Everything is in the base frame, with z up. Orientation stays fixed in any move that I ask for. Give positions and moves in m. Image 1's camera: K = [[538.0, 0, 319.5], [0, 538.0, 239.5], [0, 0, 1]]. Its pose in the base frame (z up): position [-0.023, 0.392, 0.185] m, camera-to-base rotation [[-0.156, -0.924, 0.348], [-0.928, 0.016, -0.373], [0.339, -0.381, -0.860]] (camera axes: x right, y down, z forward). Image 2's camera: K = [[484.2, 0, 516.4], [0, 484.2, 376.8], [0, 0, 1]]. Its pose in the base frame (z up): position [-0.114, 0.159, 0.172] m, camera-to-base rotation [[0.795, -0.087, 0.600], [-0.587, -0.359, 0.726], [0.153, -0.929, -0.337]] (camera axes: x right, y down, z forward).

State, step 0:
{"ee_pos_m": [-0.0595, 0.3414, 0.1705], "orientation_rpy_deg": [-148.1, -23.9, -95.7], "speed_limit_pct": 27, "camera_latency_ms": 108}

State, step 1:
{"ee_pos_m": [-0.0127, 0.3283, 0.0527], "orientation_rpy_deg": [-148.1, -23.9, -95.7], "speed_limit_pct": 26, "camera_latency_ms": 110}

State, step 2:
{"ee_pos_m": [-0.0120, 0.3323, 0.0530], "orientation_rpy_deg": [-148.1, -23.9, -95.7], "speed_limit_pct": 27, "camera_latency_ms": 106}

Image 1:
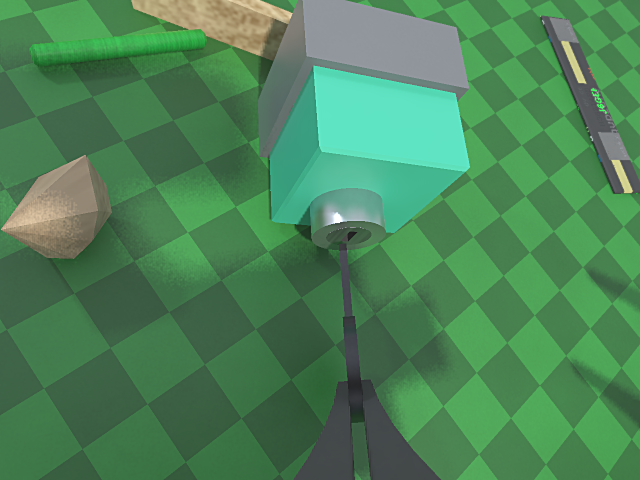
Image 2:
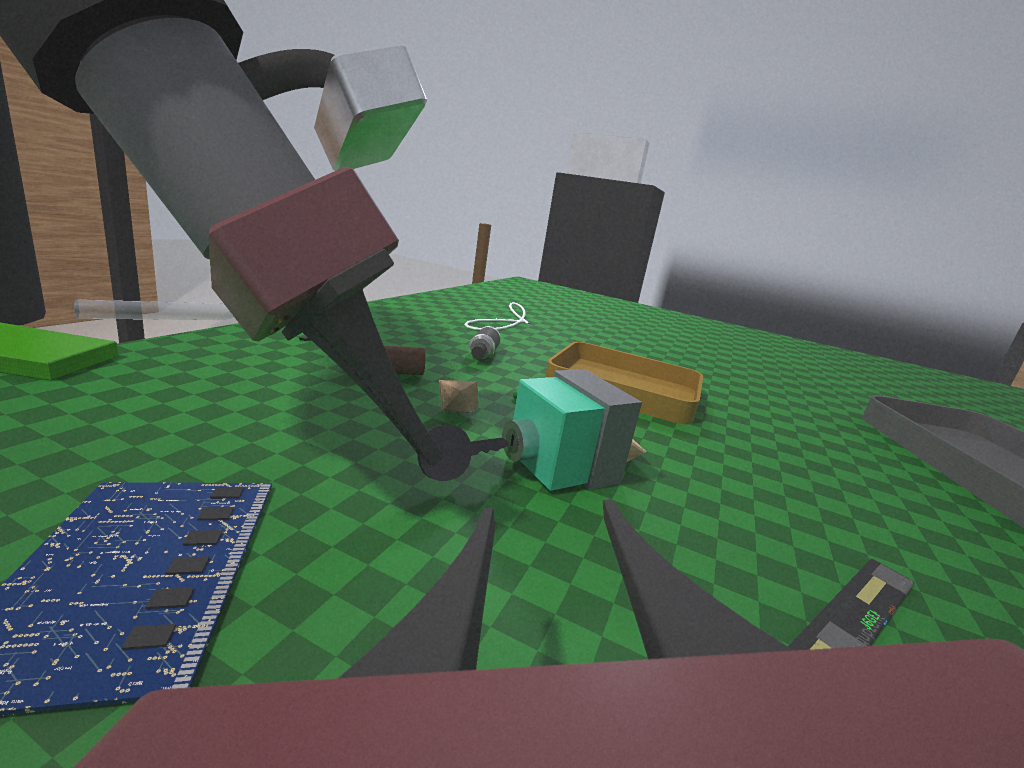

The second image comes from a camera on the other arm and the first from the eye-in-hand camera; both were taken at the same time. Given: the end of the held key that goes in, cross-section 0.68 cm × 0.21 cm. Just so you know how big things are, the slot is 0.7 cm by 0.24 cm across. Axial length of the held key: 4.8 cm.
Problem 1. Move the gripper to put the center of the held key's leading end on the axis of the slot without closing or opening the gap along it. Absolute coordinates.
[-0.0121, 0.3310, 0.0549]
